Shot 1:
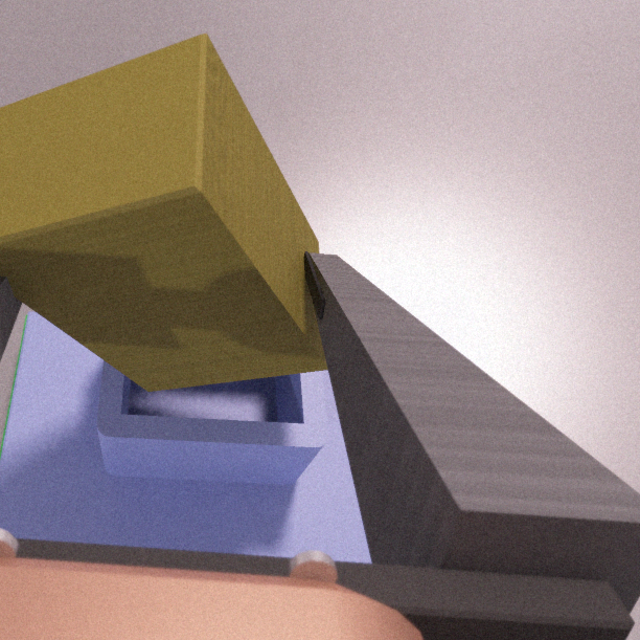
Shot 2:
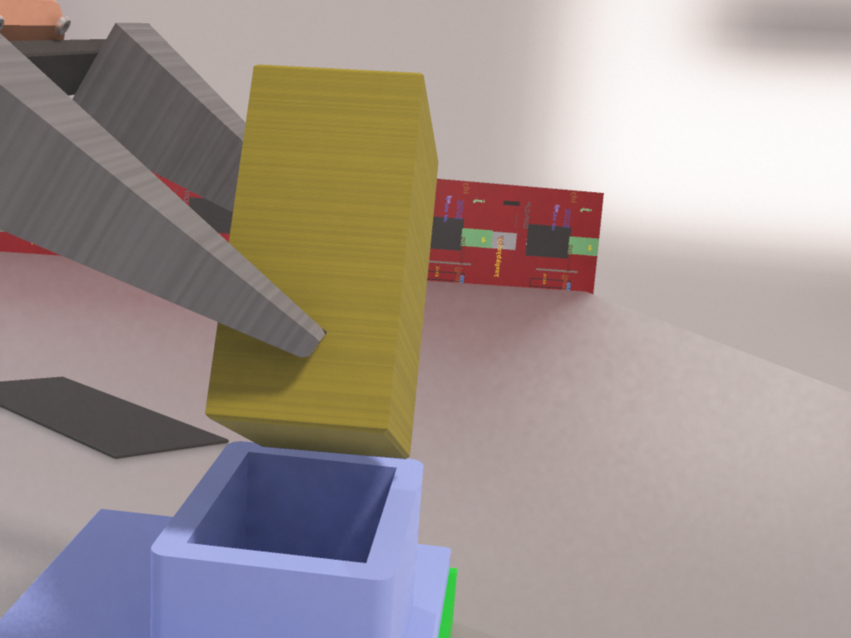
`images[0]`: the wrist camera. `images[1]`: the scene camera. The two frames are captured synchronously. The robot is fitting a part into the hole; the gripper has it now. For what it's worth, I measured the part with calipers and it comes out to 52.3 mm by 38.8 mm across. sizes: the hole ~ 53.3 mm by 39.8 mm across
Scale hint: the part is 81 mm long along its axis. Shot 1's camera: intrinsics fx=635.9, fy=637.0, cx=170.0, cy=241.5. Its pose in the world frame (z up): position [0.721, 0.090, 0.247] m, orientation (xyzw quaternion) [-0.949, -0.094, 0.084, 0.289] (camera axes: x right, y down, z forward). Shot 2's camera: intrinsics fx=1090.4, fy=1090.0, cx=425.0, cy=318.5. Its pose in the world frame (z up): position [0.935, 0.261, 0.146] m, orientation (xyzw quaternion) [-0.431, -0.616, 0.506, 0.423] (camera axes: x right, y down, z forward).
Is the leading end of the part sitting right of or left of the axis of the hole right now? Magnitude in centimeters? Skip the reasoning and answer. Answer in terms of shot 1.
0.38 cm right
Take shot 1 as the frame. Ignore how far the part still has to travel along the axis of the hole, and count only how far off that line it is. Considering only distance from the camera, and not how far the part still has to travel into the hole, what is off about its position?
It is too far from the camera
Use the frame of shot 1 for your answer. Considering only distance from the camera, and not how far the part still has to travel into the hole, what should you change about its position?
Move it closer to the camera
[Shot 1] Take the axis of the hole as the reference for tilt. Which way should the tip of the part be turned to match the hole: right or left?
Left
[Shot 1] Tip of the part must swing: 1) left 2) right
1
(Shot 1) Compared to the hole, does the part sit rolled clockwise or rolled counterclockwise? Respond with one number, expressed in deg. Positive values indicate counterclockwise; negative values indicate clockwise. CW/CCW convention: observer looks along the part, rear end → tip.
-1.0
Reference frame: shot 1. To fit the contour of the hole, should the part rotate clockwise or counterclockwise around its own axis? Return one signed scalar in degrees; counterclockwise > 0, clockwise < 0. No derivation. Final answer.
1.0
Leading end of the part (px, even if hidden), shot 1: (234, 317)
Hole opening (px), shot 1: (212, 355)
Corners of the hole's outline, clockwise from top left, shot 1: (131, 294), (294, 303), (304, 423), (120, 414)
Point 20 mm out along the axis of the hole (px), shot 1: (219, 325)
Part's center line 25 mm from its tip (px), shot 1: (198, 277)
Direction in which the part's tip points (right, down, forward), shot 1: [0.45, 0.51, 0.74]
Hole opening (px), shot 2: (301, 501)
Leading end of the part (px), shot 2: (316, 440)
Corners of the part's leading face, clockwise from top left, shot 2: (209, 418), (383, 433), (405, 459), (262, 446)
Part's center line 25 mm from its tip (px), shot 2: (328, 335)
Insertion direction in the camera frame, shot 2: [-0.07, 0.96, 0.26]
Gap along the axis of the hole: 1.80 cm
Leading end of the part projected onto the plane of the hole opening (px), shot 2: (313, 511)
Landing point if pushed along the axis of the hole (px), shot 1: (227, 344)
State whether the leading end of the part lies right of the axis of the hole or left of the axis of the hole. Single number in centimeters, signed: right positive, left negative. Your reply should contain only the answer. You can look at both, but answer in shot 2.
0.29
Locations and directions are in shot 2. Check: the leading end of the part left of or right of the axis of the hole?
Right
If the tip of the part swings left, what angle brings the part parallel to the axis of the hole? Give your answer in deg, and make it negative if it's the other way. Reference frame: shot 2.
-4.0
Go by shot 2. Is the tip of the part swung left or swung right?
It's swung left.
